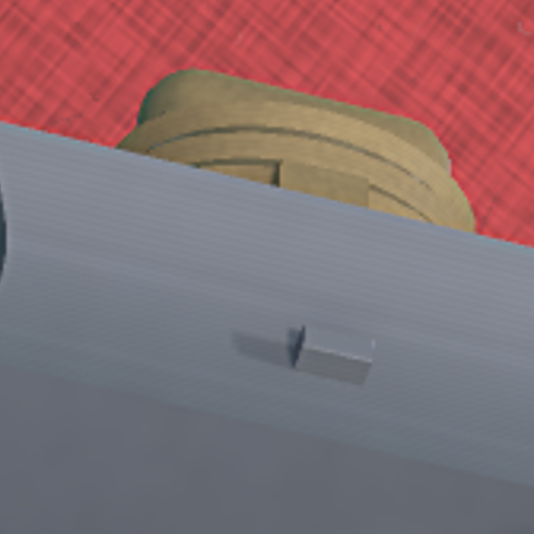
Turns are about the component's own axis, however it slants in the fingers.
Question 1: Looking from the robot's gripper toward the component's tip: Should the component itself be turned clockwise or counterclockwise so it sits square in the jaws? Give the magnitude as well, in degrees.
Counterclockwise, 13.8 degrees
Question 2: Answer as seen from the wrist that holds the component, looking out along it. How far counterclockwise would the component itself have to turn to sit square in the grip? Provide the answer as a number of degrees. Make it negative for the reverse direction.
13.8
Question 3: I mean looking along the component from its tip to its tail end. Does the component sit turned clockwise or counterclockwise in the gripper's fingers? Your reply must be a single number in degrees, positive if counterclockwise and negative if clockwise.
13.8
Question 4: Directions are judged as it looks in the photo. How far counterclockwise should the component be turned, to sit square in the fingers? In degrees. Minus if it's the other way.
13.8
